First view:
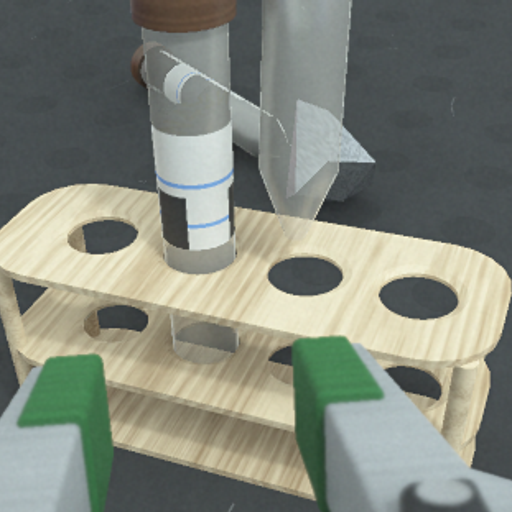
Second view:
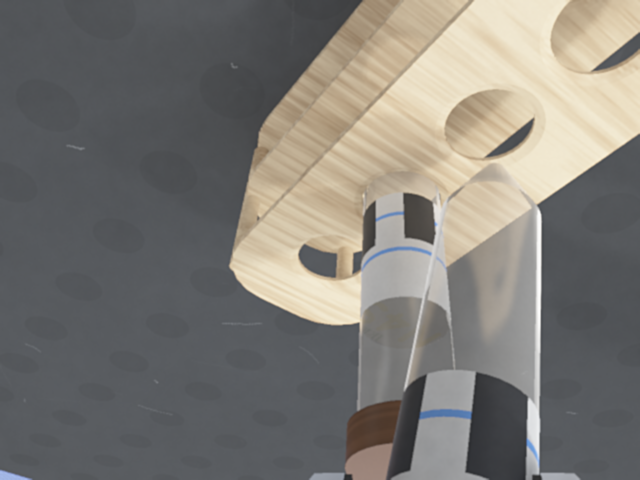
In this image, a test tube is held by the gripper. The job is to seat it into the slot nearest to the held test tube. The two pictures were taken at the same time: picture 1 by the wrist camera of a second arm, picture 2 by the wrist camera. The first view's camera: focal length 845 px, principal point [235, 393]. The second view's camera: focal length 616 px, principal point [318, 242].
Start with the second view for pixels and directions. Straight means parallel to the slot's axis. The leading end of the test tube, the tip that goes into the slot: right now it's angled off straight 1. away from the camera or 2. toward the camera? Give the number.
1

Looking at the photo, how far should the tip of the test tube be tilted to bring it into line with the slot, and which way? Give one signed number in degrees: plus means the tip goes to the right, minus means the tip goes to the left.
-9°

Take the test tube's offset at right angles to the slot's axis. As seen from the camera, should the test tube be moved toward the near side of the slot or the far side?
near
